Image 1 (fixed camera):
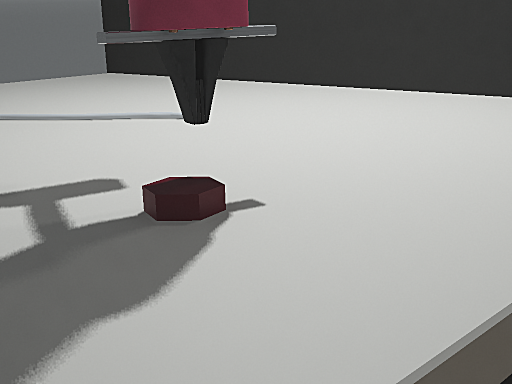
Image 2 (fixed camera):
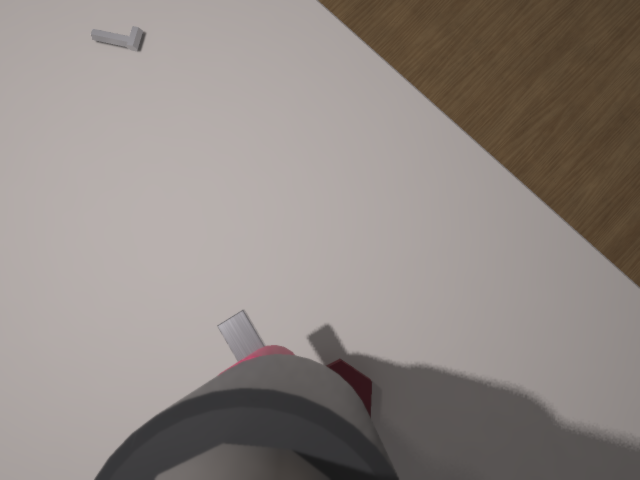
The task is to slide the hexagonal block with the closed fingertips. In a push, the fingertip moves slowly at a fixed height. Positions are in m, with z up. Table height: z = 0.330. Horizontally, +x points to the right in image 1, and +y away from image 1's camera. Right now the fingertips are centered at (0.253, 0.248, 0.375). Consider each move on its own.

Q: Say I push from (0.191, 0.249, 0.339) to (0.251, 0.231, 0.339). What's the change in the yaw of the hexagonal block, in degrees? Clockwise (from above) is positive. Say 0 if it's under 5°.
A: 35

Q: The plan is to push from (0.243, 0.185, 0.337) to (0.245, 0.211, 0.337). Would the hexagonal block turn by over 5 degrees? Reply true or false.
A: false

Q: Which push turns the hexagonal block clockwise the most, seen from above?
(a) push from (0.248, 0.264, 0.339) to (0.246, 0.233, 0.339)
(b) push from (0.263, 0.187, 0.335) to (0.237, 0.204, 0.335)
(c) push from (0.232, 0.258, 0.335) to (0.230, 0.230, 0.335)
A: (b)

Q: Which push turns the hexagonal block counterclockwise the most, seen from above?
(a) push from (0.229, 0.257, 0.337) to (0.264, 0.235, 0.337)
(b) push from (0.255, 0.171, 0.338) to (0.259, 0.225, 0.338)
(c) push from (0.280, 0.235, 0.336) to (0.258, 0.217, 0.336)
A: (b)

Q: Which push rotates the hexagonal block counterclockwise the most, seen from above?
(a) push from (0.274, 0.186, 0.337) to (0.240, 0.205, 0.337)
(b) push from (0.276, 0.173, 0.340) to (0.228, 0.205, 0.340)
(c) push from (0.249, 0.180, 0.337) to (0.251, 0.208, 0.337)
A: (c)
